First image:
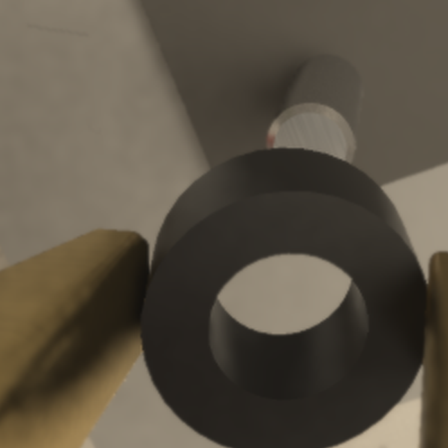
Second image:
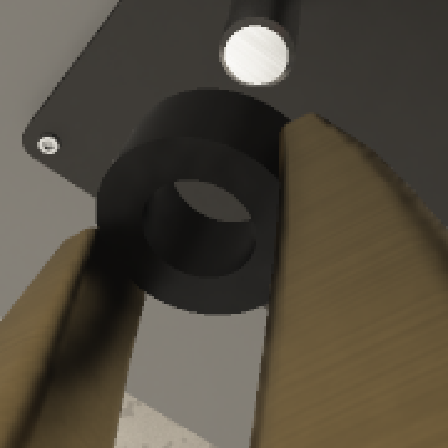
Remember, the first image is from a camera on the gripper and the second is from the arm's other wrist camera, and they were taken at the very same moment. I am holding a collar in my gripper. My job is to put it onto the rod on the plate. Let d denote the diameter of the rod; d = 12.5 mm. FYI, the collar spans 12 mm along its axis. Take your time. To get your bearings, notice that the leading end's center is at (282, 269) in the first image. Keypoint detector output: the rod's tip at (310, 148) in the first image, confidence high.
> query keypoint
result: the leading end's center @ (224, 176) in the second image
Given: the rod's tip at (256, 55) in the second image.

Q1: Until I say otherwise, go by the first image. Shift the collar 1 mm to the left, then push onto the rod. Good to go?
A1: No. Swing the collar's tail end 9 degrees to the left, pivoting on its leading end. Then make that move, and slide it straight on.
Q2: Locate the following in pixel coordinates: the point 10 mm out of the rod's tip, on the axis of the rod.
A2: (303, 170)
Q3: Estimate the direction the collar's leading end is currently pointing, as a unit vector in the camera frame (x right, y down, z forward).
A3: [-0.14, -0.24, 0.96]
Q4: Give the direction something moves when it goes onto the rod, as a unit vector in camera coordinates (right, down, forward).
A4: [0.01, -0.21, 0.98]
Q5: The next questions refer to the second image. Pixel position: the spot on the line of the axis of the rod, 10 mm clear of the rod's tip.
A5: (251, 81)
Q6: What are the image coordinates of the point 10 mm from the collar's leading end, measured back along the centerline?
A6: (204, 218)
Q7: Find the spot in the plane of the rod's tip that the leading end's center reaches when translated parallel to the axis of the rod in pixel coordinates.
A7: (251, 53)
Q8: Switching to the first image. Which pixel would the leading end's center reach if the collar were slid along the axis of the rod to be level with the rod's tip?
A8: (314, 153)
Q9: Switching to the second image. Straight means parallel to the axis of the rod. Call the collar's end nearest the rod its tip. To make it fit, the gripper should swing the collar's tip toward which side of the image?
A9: Left
